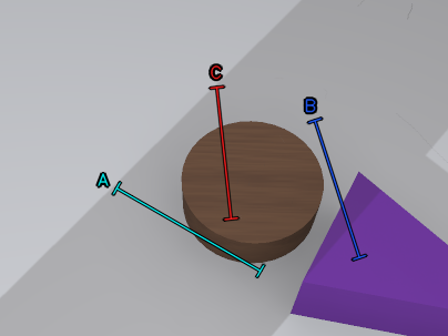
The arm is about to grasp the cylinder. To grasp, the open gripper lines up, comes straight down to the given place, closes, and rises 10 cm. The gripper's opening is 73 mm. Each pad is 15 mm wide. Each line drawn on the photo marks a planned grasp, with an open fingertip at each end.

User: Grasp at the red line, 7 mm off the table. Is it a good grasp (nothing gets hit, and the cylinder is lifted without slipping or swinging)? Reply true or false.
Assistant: false
